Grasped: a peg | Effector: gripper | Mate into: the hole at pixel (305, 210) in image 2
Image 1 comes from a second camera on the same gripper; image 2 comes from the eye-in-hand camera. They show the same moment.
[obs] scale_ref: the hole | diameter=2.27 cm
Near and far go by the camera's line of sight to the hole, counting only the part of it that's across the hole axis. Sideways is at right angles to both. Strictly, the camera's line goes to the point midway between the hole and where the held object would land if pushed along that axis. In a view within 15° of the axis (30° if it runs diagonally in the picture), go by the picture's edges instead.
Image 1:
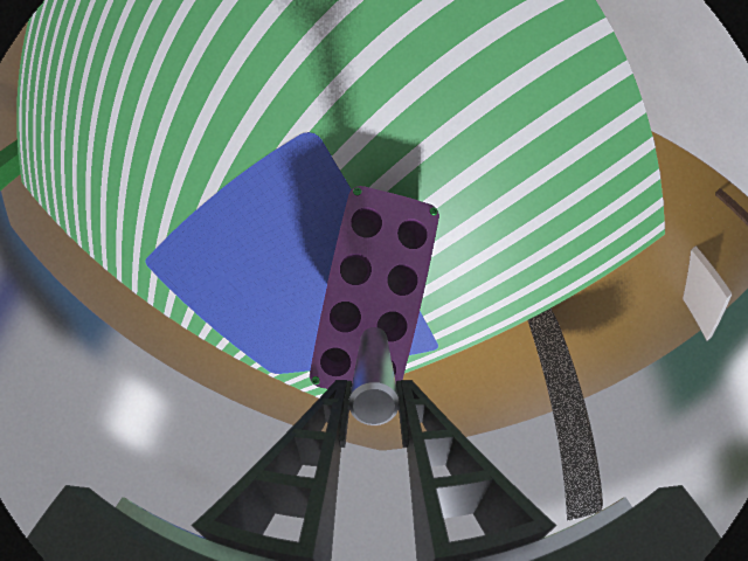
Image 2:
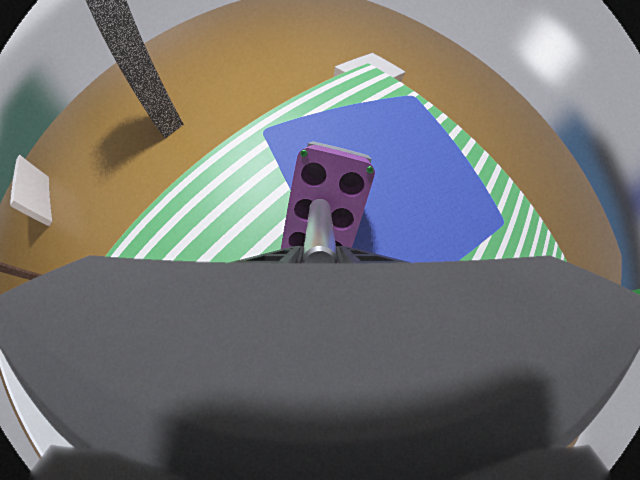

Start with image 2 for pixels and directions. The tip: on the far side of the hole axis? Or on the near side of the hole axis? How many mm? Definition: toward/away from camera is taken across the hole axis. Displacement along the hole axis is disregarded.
near side, 11.3 mm

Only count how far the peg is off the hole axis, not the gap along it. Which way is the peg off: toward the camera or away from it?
Toward the camera, 11.3 mm.

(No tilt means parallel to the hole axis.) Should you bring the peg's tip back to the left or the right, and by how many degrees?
The right, 5.0°

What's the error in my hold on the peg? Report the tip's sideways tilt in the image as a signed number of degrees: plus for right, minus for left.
-5.0°

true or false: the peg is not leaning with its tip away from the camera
false

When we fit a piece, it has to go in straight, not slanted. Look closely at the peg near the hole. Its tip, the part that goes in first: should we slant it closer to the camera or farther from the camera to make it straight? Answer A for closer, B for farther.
A

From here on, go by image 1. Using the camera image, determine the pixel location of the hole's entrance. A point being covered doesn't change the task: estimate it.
(392, 326)

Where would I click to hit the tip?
(373, 339)

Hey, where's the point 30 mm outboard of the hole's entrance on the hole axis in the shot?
(400, 335)

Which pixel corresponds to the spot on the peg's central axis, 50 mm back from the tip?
(373, 364)

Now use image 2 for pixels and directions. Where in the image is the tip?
(320, 208)

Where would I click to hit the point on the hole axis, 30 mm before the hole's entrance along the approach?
(300, 222)

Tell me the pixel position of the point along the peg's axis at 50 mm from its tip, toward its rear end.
(320, 230)

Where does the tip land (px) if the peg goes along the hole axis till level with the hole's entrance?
(321, 204)

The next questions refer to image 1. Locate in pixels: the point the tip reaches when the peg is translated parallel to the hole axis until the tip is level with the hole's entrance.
(372, 335)

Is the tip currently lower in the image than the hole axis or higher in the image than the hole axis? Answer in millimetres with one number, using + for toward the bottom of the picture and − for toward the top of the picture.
6.5

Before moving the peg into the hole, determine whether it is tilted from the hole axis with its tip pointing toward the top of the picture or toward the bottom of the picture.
up

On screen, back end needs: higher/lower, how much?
Higher, 1.9°
